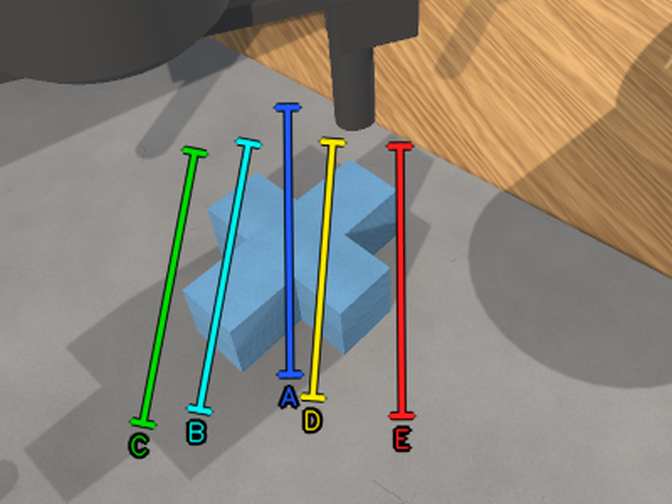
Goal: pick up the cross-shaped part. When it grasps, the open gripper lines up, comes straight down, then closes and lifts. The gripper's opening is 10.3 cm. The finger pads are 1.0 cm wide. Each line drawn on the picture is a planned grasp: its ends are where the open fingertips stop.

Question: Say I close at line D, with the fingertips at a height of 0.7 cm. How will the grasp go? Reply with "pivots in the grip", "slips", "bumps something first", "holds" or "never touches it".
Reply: holds
